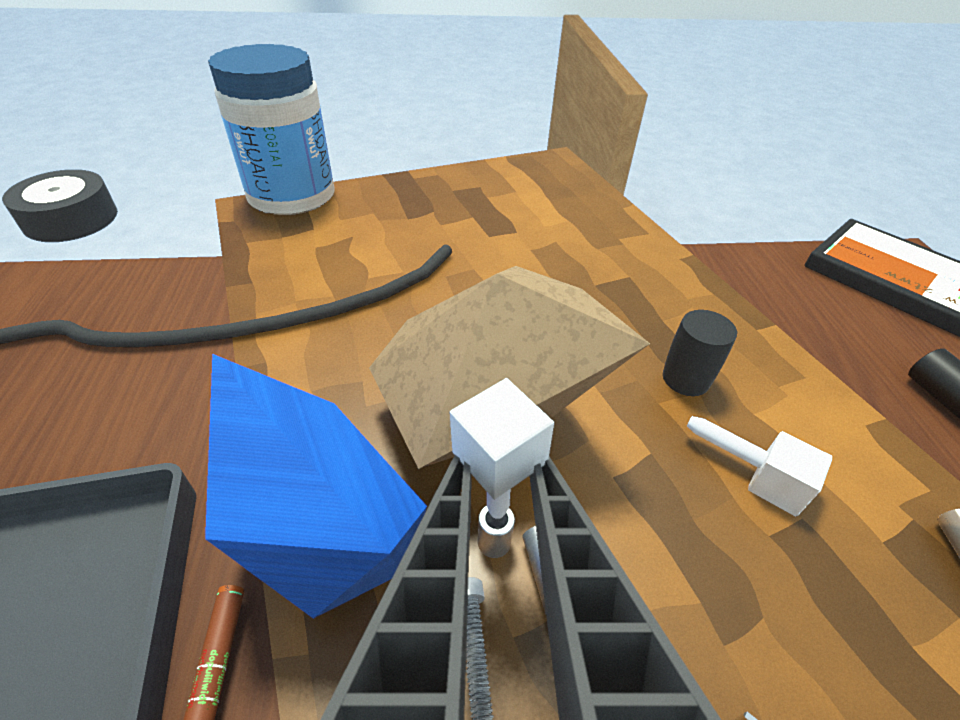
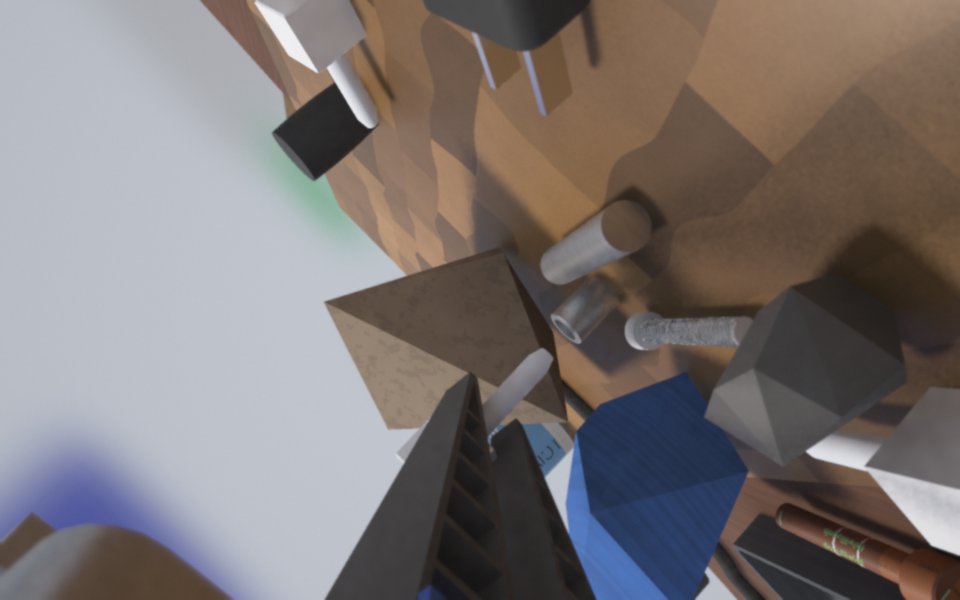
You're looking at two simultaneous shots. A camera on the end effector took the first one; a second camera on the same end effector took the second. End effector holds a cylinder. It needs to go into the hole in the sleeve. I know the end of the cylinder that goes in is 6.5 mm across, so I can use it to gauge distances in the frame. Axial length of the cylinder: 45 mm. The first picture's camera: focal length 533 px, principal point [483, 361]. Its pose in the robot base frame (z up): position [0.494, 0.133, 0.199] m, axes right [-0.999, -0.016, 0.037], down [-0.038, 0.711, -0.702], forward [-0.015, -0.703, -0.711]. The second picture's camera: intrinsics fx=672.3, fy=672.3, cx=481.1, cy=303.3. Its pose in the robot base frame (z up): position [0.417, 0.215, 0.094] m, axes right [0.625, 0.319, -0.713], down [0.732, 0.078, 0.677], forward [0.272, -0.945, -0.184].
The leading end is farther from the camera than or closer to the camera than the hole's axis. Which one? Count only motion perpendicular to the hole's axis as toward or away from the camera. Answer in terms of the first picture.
Closer
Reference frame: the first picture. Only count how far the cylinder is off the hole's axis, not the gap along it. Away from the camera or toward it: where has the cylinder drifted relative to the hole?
Toward it
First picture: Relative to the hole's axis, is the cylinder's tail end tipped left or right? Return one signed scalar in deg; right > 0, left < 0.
-2
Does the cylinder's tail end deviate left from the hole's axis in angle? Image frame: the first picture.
Yes
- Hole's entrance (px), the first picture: [496, 518]
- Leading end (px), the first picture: [497, 512]
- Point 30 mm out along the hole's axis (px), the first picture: [503, 462]
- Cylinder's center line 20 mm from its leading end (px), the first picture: [499, 475]
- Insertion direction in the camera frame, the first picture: [-0.04, 0.70, 0.71]
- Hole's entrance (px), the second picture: [564, 329]
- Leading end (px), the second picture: [547, 353]
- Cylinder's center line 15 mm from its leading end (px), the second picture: [508, 395]
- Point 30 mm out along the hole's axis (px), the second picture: [485, 408]
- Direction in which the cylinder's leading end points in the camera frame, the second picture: [0.68, -0.70, 0.19]
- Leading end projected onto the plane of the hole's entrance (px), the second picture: [569, 331]
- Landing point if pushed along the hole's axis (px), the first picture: [495, 526]
